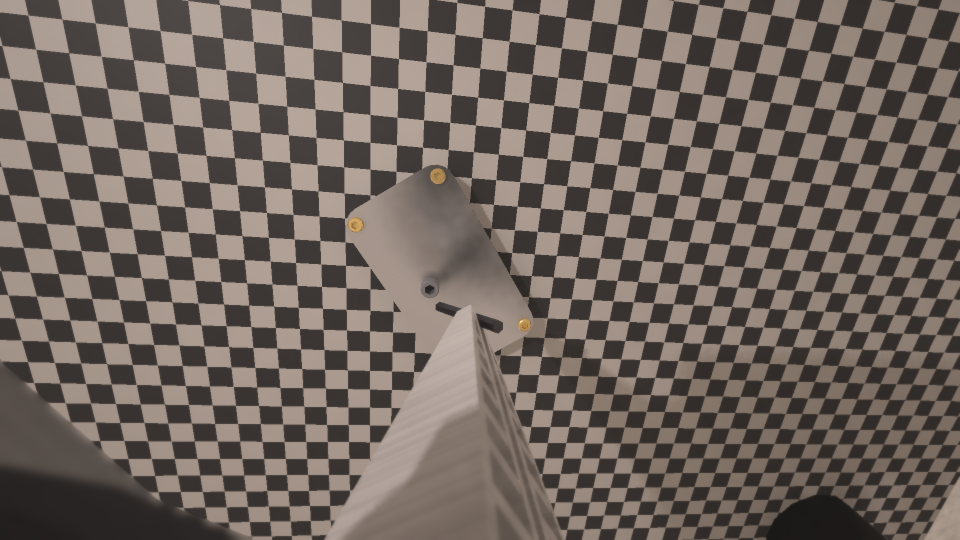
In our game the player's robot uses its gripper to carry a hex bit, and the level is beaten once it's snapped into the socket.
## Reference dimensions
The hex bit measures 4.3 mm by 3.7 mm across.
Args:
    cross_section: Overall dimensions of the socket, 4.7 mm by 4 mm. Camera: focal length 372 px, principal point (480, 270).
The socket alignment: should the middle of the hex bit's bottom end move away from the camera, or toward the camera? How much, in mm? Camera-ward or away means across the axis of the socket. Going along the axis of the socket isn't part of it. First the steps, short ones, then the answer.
Leading end at (439, 306), socket at (429, 289)
Gap along the axis ≈ 11.4 mm
Pushed straight in, it lands at (439, 296)
Its miss has a component of 6.0 px away from the camera
Scale that way ≈ 2.2 px/mm
Offset = 6.0 / 2.2 = 2.7 mm
So: Toward, 2.7 mm

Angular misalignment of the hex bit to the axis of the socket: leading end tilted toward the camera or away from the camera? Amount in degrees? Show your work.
Leading end at (439, 306)
30 mm back along its center line: (476, 319)
If it were straight, that would be at (438, 342)
The difference has a component of 20.3 px toward the camera
At about 2.79 px/mm, that's 20.3 / 2.79 = 7.3 mm
Its rear end leans asin(7.3 / 30) = 14° that way, so its leading end points away from the camera
So: Away, 14°
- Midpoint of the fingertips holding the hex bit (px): (471, 320)
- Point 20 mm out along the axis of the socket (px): (427, 308)
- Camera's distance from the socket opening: 16.0 cm
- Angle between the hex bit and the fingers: 32°
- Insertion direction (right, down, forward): [-0.09, -0.29, 0.95]
